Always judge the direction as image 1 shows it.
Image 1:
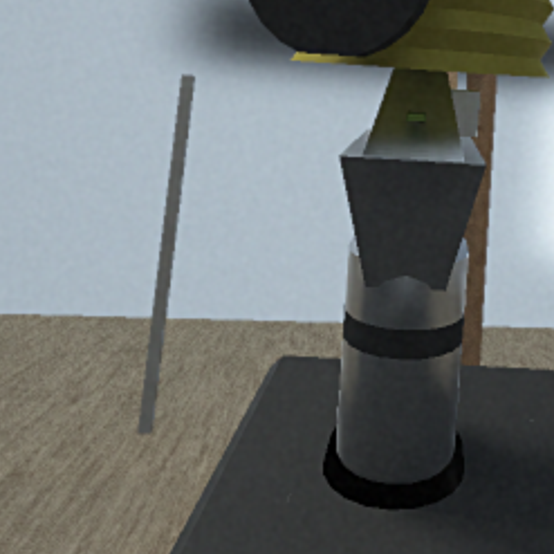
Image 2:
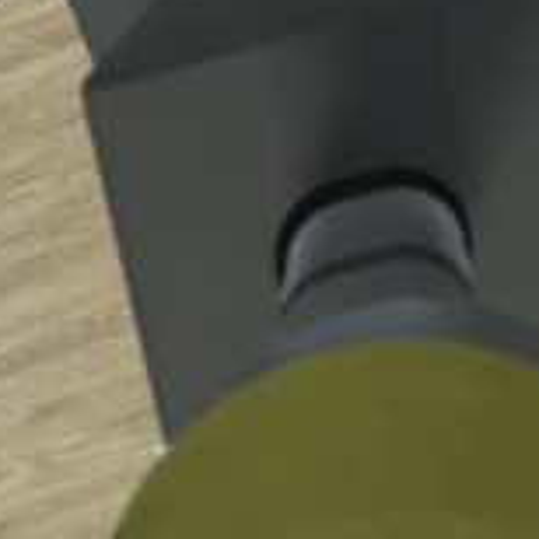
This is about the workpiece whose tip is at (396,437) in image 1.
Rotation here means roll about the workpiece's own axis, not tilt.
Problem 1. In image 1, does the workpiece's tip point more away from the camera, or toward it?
Away

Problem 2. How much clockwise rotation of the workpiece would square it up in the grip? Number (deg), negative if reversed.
16.8
